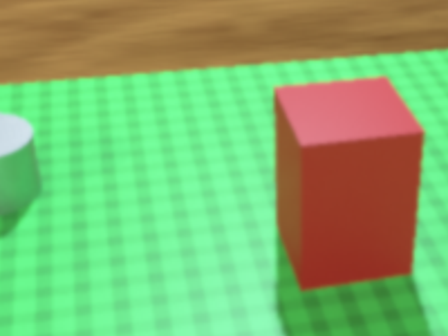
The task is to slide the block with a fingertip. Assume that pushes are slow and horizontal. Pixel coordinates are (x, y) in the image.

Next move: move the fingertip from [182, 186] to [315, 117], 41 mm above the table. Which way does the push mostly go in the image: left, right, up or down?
right

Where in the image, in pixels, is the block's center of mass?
[344, 181]

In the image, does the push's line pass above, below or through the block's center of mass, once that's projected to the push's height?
Above it

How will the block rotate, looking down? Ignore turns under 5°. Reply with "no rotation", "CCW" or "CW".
CW
